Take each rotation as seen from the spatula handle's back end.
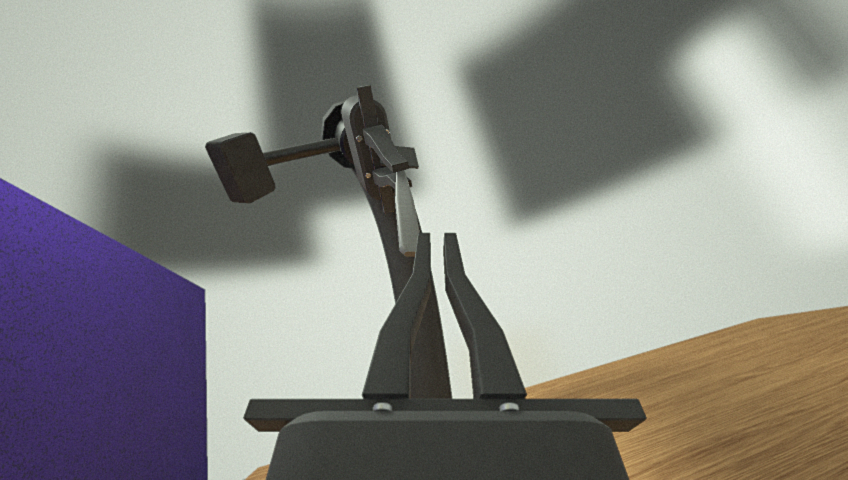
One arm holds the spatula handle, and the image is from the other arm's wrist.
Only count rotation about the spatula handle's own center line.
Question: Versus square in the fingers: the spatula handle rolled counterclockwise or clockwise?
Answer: Counterclockwise
